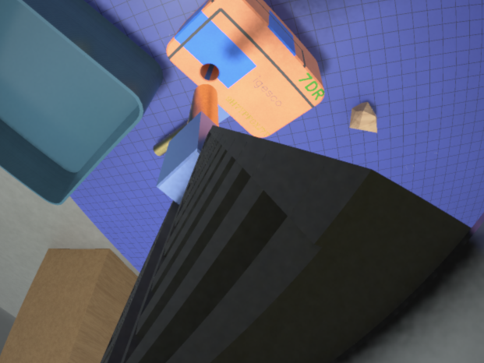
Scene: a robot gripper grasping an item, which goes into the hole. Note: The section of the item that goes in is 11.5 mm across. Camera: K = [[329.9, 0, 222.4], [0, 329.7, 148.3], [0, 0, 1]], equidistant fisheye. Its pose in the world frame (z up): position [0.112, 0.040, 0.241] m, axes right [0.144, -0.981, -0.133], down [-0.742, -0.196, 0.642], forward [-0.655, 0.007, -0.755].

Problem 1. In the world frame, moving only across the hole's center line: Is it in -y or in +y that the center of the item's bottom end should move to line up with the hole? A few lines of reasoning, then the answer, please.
Move right ≈ -2.1 mm, along [-0.18, -0.98, 0.00]
Move away from the camera ≈ 12.3 mm, along [-0.98, 0.18, 0.00]
y: -2.1 × -0.98 + 12.3 × 0.18 = 4.3 mm
=> +y
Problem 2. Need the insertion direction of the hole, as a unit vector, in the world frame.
[0.00, 0.00, -1.00]
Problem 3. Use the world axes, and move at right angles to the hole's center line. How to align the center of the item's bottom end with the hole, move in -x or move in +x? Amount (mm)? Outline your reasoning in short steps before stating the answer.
Move right ≈ -2.1 mm, along [-0.18, -0.98, 0.00]
Move away from the camera ≈ 12.3 mm, along [-0.98, 0.18, 0.00]
x: -2.1 × -0.18 + 12.3 × -0.98 = -11.7 mm
=> -x, 11.7 mm
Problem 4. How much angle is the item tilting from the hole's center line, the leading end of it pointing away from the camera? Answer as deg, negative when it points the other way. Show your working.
Leading end at (205, 95)
50 mm back along its center line: (202, 136)
If it were straight, that would be at (181, 167)
The difference has a component of 31.6 px towards the camera
At about 2.11 px/mm, that's 31.6 / 2.11 = 15.0 mm
Its rear end leans asin(15.0 / 50) = 17° that way, so its leading end points away from the camera
=> 17
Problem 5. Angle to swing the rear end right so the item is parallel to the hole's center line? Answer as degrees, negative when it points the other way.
-4
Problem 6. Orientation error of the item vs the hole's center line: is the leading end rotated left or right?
Left
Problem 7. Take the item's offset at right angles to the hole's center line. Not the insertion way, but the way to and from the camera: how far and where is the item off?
12.3 mm too close to the camera
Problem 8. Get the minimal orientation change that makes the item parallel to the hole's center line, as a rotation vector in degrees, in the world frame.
[-7, -17, 0]
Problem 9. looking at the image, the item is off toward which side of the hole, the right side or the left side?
the right side
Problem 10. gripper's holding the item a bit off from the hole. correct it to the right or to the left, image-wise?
to the left
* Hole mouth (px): (209, 72)
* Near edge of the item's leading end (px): (209, 84)
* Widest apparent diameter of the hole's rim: 19 px
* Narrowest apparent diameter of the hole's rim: 17 px
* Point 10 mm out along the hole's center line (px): (206, 80)
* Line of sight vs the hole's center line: 29 degrees
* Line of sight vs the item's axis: 16 degrees
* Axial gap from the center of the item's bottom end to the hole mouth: 45.2 mm
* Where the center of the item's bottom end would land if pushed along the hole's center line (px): (219, 56)
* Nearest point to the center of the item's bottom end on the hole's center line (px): (194, 113)
